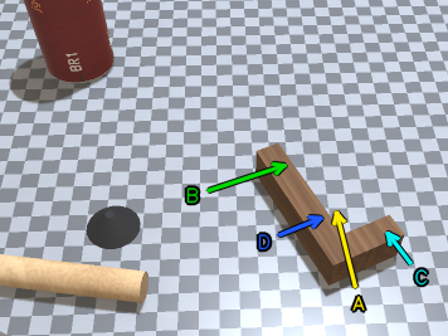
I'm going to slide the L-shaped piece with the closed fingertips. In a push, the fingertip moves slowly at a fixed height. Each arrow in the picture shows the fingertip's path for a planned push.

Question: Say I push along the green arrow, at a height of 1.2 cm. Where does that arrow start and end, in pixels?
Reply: From [208, 190] to [284, 165]

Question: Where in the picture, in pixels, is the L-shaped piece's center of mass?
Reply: [318, 219]

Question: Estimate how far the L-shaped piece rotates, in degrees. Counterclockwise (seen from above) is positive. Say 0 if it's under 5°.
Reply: -16
